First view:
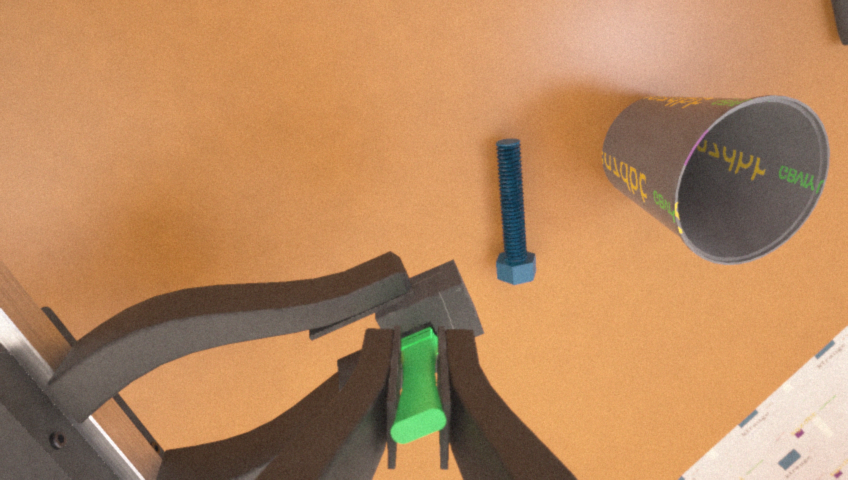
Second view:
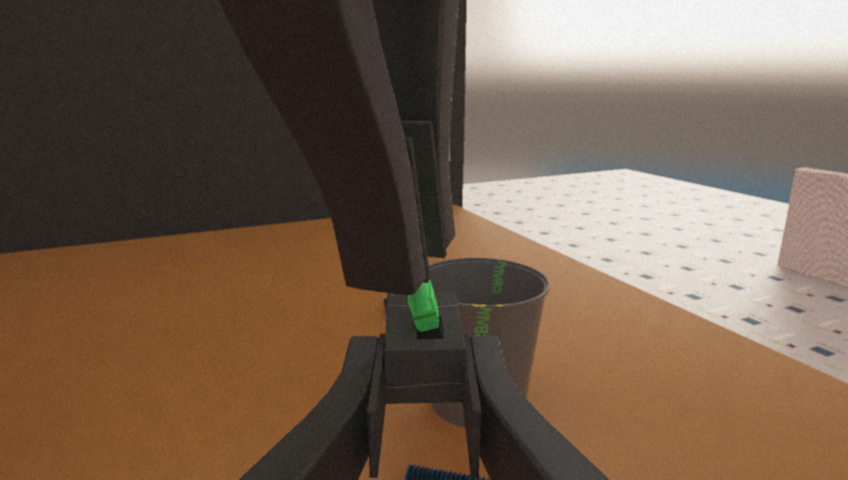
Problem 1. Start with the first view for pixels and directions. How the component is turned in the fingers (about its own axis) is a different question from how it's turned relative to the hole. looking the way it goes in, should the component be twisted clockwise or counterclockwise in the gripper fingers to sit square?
clockwise
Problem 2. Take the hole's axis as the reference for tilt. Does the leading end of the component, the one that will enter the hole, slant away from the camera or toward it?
away
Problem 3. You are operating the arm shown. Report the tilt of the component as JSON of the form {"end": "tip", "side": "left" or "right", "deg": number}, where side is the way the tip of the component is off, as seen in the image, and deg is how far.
{"end": "tip", "side": "right", "deg": 3}
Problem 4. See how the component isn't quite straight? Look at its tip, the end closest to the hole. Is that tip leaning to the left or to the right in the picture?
Right
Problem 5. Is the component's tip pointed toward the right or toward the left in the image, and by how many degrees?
Toward the right, 3°
